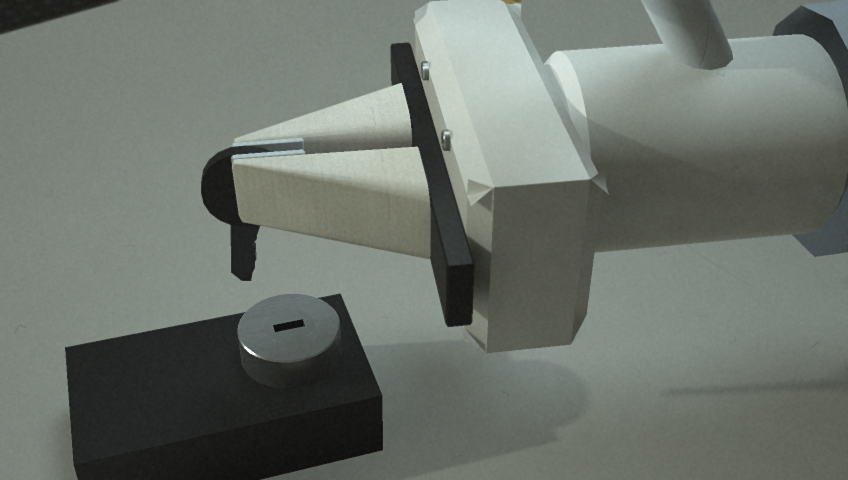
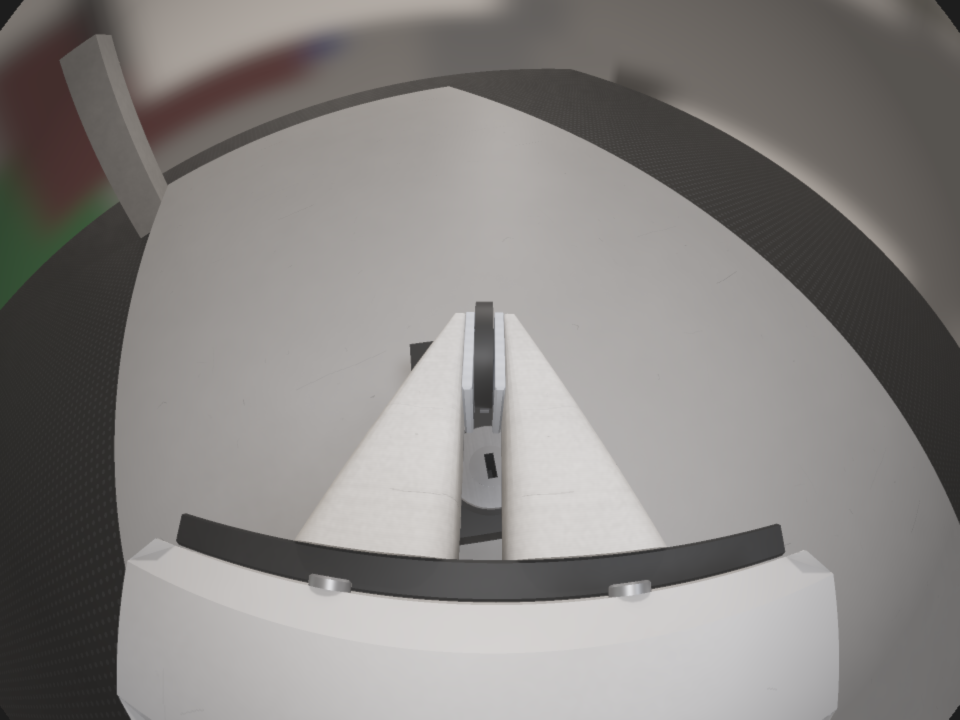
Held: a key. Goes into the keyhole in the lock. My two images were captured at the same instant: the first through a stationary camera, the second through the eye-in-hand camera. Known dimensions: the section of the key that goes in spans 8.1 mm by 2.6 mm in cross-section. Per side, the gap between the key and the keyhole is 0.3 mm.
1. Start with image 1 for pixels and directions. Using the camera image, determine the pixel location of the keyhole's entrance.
(288, 325)
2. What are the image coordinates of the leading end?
(246, 278)
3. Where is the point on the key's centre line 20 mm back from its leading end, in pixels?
(246, 218)
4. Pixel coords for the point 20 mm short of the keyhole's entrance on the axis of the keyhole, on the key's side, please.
(284, 270)
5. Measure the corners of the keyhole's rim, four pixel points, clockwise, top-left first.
(272, 325), (302, 319), (305, 326), (275, 332)
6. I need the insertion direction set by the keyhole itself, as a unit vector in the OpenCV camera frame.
[-0.02, 0.79, 0.61]
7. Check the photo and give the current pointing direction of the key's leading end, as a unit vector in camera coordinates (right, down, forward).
[-0.11, 0.78, 0.61]
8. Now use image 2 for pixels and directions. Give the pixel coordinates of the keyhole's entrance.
(490, 465)
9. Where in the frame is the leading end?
(484, 408)
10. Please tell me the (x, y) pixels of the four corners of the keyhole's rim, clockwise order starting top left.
(483, 454), (493, 452), (497, 477), (488, 478)
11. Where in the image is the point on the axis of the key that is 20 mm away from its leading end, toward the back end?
(484, 376)
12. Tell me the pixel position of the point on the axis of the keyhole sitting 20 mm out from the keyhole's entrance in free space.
(493, 442)
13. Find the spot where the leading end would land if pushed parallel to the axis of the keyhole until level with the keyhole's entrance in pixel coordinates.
(483, 437)
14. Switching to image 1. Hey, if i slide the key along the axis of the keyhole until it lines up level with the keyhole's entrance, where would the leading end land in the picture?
(253, 334)
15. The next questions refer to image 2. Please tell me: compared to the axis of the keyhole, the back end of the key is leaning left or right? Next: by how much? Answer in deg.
1° left
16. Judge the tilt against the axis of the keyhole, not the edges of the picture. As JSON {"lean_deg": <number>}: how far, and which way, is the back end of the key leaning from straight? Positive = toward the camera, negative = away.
{"lean_deg": 5}
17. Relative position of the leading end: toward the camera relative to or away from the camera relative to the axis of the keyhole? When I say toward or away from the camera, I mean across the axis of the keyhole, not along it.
away
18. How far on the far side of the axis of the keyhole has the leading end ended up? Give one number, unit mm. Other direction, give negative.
+10.0
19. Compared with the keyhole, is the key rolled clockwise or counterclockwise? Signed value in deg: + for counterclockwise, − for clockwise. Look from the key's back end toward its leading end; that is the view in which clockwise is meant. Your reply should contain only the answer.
-10
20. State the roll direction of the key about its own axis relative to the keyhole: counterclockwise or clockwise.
clockwise
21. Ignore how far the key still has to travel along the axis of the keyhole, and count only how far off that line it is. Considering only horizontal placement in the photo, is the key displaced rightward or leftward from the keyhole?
It's displaced leftward.
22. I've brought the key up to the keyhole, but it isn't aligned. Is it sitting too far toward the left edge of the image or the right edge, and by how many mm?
The left edge, 2.9 mm
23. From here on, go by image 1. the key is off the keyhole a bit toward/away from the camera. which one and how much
toward, 2.0 mm
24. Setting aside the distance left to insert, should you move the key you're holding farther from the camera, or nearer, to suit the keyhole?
Farther
